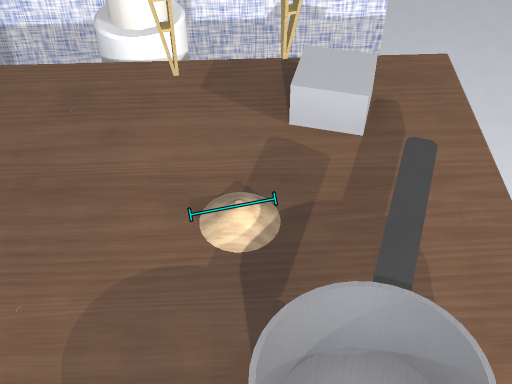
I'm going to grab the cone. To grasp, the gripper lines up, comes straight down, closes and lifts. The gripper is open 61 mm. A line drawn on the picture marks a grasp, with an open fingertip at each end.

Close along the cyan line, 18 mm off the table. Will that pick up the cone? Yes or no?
No
